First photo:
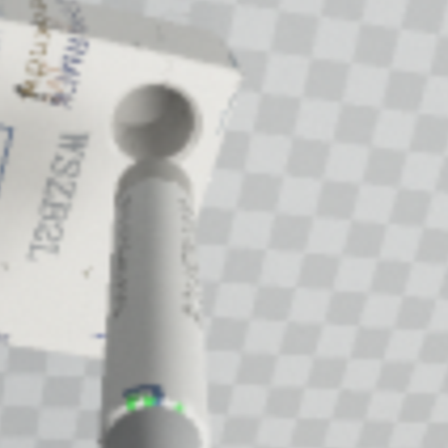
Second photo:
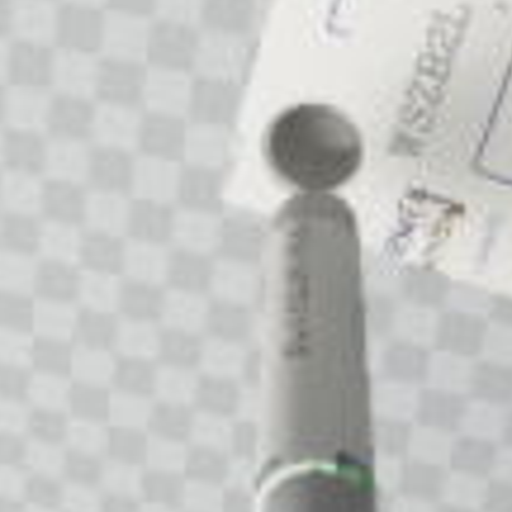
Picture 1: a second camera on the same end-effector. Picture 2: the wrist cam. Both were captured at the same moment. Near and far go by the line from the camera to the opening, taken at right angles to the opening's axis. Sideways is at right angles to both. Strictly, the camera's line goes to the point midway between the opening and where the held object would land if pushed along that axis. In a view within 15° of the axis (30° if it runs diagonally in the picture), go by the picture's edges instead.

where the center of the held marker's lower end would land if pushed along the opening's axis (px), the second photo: (343, 155)
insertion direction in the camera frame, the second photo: [0.17, -0.52, 0.84]
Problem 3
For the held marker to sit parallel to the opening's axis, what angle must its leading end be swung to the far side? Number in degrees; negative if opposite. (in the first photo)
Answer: -4
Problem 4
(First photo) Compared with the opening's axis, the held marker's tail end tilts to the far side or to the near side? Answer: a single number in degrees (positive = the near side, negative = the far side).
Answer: 4
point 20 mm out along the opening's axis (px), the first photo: (169, 161)
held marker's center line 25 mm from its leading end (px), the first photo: (154, 248)
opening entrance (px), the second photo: (315, 150)
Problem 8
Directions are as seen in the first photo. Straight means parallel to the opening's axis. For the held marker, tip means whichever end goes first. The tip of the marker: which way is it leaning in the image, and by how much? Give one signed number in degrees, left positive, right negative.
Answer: -9°
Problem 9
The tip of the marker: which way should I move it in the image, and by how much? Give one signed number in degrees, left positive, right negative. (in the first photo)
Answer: 9°
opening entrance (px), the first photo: (154, 126)
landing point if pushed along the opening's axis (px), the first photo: (128, 125)
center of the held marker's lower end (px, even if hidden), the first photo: (154, 191)
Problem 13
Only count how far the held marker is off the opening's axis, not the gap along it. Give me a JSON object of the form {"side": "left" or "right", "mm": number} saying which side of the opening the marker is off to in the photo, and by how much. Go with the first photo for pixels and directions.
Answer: {"side": "left", "mm": 5}
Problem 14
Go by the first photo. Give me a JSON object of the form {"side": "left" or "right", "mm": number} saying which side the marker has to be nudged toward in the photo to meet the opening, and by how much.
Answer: {"side": "right", "mm": 5}
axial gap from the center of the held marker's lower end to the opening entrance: 36 mm
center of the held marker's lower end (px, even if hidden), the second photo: (315, 226)
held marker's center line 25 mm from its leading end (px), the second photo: (315, 291)
